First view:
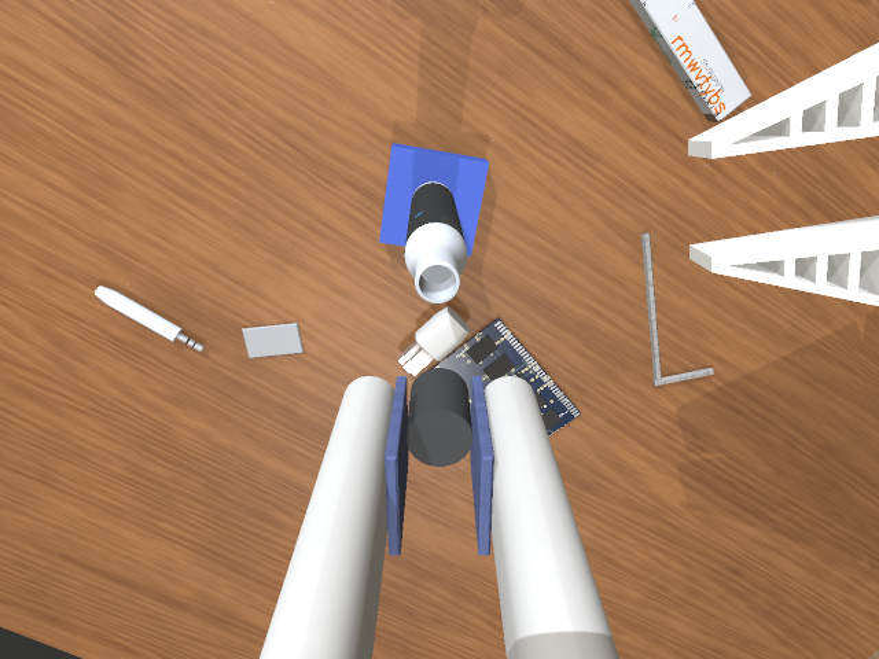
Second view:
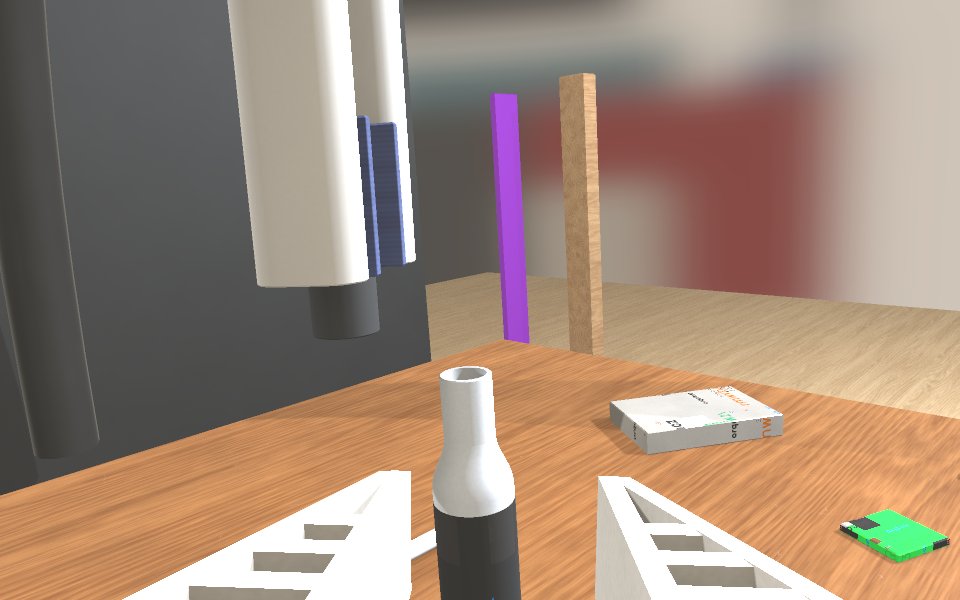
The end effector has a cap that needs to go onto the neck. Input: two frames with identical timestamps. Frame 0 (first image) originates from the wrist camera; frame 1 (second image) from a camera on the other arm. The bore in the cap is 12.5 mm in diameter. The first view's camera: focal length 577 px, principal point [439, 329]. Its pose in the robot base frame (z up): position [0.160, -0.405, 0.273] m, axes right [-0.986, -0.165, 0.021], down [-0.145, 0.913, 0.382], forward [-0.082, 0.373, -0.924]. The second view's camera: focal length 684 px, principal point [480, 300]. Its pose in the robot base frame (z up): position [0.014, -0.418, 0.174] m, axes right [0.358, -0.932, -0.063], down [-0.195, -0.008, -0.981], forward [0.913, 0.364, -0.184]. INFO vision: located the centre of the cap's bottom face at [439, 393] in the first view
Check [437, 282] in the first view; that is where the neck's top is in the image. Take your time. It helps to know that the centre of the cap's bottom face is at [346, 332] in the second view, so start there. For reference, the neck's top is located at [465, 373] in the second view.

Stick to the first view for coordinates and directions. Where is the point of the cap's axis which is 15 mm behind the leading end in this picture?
[439, 423]
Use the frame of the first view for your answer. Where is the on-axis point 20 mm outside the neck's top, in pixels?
[439, 309]
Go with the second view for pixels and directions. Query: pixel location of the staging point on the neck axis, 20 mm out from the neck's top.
[459, 285]
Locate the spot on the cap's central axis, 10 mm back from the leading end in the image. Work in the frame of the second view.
[342, 289]
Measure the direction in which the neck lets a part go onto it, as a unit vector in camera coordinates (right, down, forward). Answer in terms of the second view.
[0.06, 0.98, 0.18]
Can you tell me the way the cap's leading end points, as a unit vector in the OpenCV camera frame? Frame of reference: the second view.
[0.05, 0.98, 0.17]
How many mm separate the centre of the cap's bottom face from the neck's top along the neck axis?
9.9 mm
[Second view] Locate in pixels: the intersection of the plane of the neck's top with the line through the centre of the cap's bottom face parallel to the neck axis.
[350, 374]
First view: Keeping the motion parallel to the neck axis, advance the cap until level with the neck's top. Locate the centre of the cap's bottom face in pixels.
[438, 376]
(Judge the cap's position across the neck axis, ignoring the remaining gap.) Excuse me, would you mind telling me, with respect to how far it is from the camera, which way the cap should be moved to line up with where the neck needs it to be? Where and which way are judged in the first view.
Nearer the camera
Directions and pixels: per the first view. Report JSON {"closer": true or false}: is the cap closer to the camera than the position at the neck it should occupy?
{"closer": false}
